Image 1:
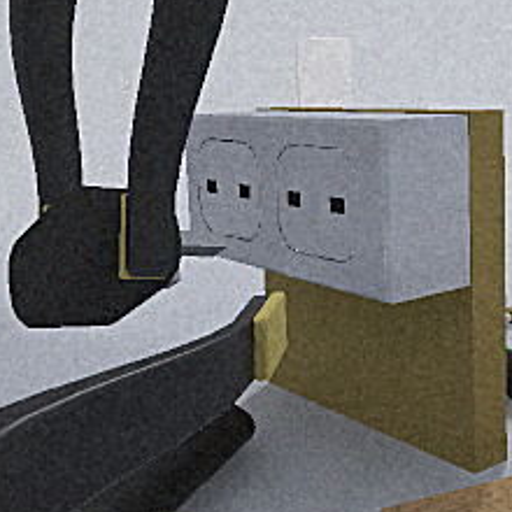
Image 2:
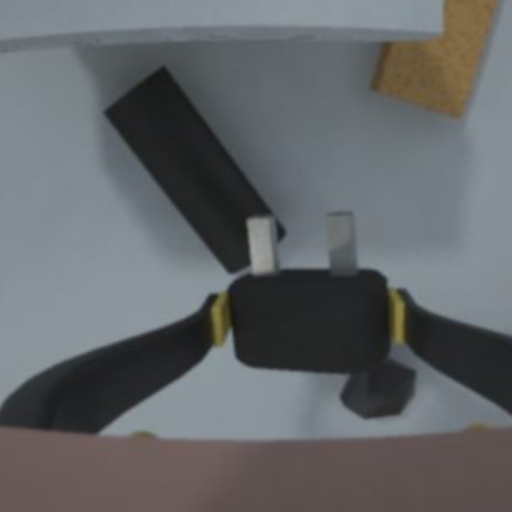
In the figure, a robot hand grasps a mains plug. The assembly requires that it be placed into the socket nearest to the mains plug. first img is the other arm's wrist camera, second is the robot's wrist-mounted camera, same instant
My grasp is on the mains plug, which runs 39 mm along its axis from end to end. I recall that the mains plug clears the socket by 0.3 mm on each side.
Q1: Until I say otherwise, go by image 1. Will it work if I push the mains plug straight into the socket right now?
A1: No. Swing the mains plug's rear end 10 deg toward the bottom of the picture and 6 deg to the far side, pivoting on its leading end. Twist it 30 deg clockwise, as seen from its rear end. Shift the mains plug 11.3 mm toward the top of the picture and 8.5 mm to the far side. Then push it straight in.

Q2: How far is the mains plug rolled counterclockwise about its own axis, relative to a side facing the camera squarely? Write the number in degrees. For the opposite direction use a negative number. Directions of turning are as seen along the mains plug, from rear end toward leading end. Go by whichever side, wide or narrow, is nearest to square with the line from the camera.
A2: 23

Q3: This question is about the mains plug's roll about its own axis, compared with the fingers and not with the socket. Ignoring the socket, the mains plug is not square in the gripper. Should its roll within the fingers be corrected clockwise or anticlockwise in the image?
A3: Clockwise

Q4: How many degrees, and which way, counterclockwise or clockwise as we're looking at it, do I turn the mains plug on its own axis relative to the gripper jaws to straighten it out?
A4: 22 degrees clockwise
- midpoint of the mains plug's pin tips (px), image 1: [196, 261]
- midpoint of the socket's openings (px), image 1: [314, 202]
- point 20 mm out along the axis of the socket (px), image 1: [256, 209]
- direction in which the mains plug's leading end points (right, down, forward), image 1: [0.68, 0.06, 0.73]
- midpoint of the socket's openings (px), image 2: [261, 37]
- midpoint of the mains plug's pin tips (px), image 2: [299, 214]
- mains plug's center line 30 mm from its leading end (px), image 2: [309, 325]
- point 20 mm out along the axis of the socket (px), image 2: [261, 124]
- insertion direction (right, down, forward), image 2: [0.01, -0.95, -0.32]
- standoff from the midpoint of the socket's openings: 44.4 mm
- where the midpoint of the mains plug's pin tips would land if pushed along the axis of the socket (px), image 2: [301, 38]
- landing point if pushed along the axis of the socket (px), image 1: [337, 237]

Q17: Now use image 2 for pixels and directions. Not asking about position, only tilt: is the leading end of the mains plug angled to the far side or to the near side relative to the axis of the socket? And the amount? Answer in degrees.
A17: far side, 10 deg

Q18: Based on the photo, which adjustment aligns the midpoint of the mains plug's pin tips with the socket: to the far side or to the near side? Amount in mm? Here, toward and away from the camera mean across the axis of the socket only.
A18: near side, 10.6 mm

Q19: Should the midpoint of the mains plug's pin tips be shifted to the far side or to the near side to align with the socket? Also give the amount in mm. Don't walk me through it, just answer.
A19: near side, 10.6 mm
